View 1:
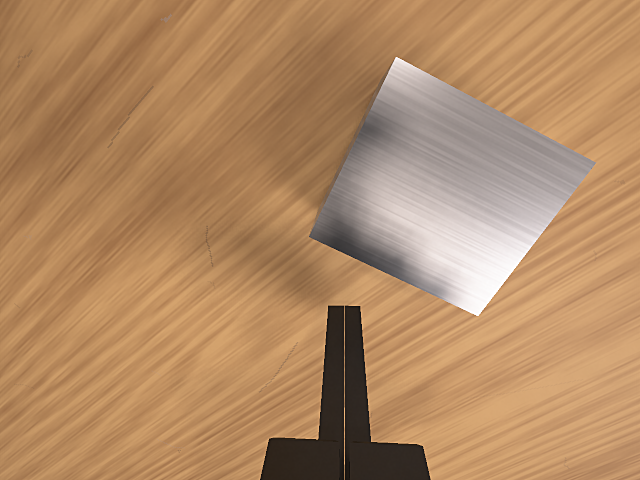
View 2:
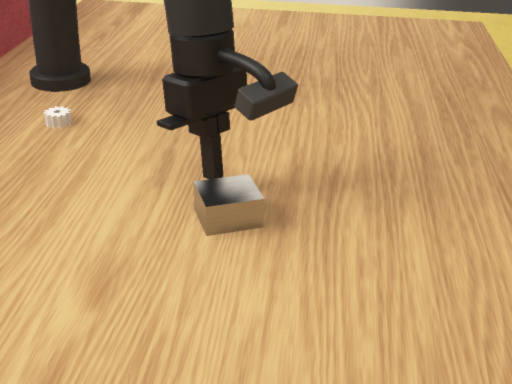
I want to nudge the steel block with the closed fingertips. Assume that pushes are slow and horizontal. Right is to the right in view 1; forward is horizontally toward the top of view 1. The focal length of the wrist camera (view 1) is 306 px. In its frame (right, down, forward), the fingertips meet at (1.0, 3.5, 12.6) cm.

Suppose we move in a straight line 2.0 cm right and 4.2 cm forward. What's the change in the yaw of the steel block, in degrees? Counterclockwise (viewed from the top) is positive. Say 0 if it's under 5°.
0

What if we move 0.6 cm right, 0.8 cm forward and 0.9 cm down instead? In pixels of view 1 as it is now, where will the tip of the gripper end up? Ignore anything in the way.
(357, 297)

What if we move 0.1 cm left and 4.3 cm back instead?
(340, 406)
